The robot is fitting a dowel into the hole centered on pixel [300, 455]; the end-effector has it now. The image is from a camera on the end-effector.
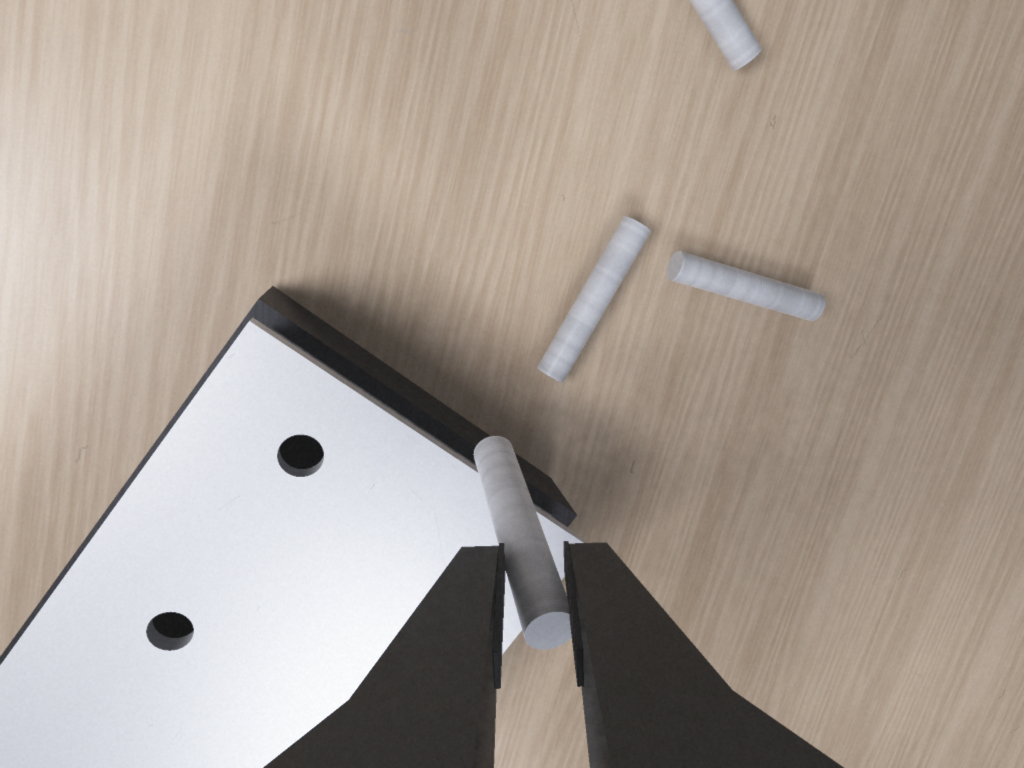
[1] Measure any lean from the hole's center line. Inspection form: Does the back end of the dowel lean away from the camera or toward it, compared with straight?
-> The back end leans 16° away from the camera.
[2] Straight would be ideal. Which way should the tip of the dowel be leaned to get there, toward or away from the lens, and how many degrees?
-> Away from the lens, 16°
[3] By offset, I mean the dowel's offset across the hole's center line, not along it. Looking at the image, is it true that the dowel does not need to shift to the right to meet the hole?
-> Yes
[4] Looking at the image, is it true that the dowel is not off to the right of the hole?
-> No
